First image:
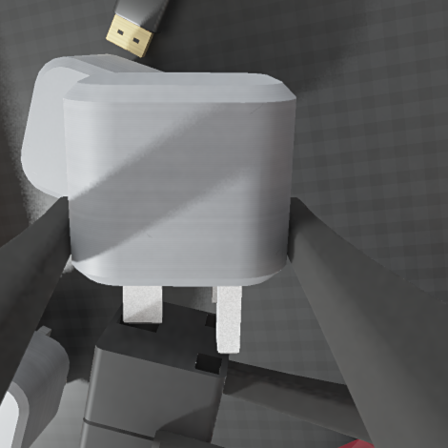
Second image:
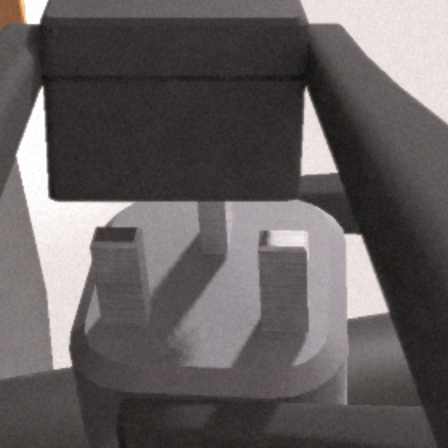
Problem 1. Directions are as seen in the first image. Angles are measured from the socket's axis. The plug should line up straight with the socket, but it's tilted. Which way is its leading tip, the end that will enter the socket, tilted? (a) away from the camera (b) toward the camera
a
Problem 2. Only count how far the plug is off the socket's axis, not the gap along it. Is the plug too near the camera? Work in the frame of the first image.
Yes
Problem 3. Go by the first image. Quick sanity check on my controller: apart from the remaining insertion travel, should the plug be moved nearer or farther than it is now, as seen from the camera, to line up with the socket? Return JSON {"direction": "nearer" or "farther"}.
{"direction": "farther"}
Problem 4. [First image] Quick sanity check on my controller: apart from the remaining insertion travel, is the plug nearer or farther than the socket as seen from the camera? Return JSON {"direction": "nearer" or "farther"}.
{"direction": "nearer"}
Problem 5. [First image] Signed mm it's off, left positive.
-1.2 mm
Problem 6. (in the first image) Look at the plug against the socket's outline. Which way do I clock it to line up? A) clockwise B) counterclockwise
A
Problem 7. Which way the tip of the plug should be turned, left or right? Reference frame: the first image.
It should be turned to the left.
